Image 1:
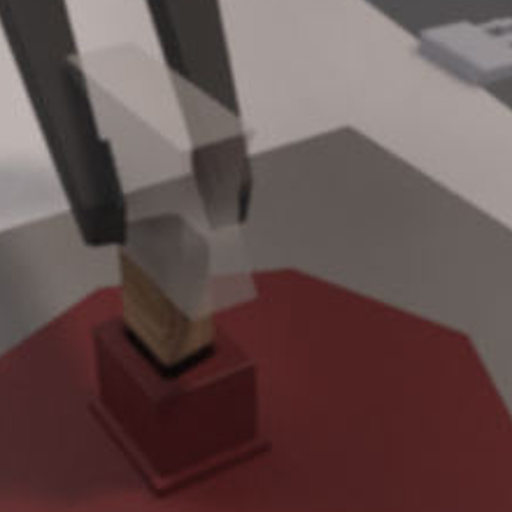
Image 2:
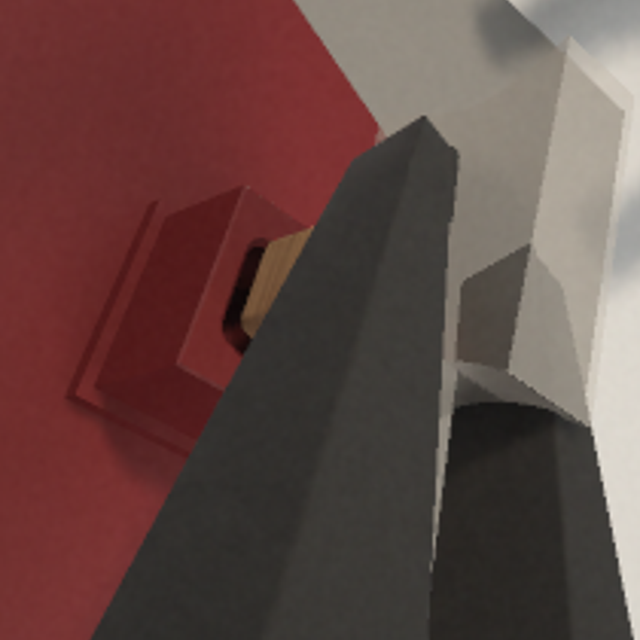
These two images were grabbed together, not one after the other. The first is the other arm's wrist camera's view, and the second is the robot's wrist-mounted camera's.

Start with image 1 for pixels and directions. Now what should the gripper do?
It's lined up and straight, so guide it straight in.
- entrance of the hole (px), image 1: (171, 342)
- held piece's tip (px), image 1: (171, 332)
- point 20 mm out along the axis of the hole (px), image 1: (165, 258)
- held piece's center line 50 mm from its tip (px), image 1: (155, 99)
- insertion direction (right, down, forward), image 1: [0.01, 0.82, 0.58]
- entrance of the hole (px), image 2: (274, 306)
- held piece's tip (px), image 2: (285, 302)
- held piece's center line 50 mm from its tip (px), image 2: (569, 219)
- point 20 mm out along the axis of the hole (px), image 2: (371, 277)
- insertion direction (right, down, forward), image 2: [-0.74, 0.30, 0.60]
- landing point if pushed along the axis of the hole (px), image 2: (274, 305)
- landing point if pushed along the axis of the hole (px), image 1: (172, 343)
